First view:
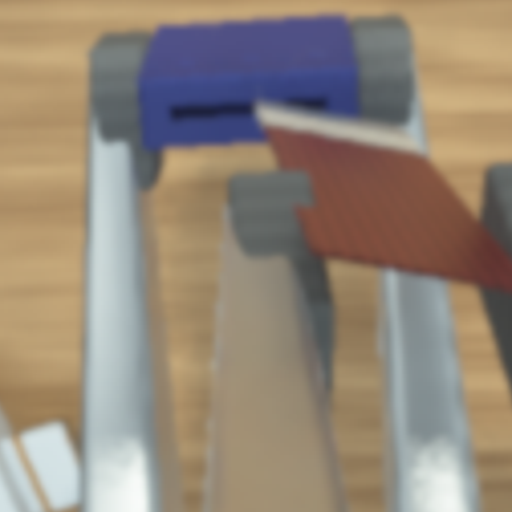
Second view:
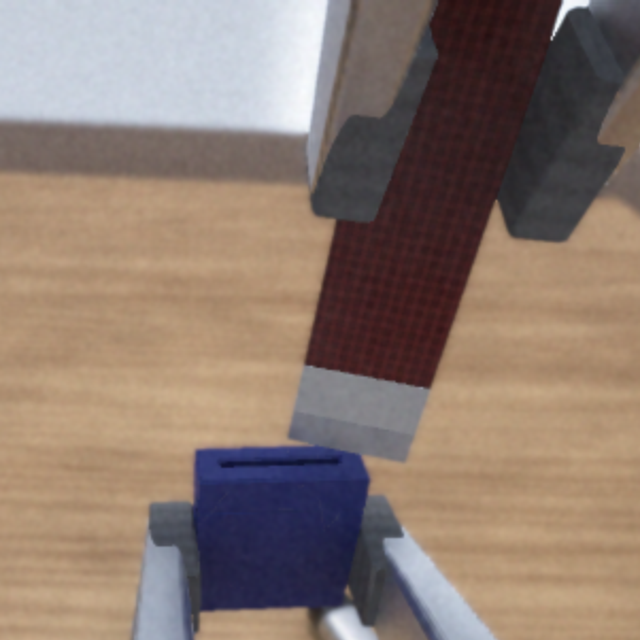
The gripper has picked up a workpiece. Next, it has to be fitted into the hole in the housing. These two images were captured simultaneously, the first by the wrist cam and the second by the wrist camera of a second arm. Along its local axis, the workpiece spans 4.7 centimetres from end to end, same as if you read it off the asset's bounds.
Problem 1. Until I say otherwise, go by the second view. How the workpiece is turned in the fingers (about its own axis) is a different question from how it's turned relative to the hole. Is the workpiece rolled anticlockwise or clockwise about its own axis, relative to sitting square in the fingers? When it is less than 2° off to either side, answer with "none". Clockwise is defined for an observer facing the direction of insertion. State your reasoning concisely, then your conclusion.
Across its leading end, its midline runs from (286,437) to (405,462)
Square in the fingers, that would run from (287,445) to (403,454)
So it's rolled about 14° clockwise
Answer: clockwise

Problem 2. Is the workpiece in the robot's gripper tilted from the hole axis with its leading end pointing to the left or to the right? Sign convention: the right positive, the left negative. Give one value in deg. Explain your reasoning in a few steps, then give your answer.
Leading end at (345,449)
30 mm back along its center line: (418,190)
If it were straight, that would be at (394,196)
The difference has a component of 25.0 px to the right
At about 10.67 px/mm, that's 25.0 / 10.67 = 2.3 mm
Its rear end leans asin(2.3 / 30) = 4° that way, so its leading end points to the left
Answer: -4

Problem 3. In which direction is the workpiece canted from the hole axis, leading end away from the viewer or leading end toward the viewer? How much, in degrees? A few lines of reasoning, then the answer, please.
If it were straight, the workpiece would be seen about 54° from end-on
It's seen about 60° from end-on
Its rear end leans 60 - 54 = 6° away from the viewer, so its leading end points toward the viewer
Answer: toward, 6°

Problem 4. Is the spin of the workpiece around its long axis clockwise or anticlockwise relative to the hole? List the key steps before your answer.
Across its leading end, its midline runs from (286,437) to (405,462)
Matched to the hole, that would run from (287,446) to (402,453)
So it's rolled about 16° clockwise
Answer: clockwise

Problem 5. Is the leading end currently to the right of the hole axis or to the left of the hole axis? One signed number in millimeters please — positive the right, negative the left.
+7.5

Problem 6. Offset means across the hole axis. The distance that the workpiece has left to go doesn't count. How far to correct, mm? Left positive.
7.5 mm
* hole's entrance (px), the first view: (248,109)
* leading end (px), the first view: (329,117)
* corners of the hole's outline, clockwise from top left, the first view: (170,108), (327,99), (327,111), (171,120)
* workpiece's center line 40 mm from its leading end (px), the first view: (406,242)
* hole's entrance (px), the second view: (281,461)
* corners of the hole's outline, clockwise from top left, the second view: (220,460), (339,456), (342,462), (221,466)
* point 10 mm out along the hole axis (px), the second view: (289,392)
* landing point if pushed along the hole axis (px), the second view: (343,462)
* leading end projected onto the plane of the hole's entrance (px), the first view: (329,111)
